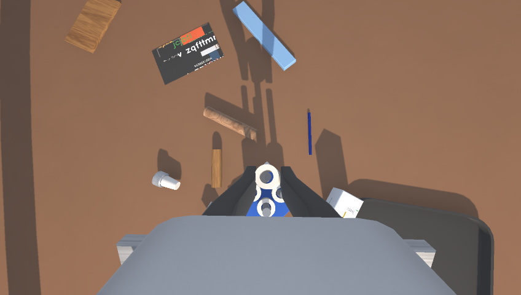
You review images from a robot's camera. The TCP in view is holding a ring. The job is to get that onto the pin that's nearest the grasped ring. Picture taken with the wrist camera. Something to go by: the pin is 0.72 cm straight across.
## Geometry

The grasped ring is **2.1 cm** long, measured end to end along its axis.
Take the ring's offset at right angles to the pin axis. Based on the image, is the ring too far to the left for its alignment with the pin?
No
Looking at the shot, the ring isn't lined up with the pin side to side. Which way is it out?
Right
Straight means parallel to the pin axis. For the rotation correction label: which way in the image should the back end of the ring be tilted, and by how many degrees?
Right, 10°
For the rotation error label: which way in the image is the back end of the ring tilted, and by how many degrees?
Left, 10°
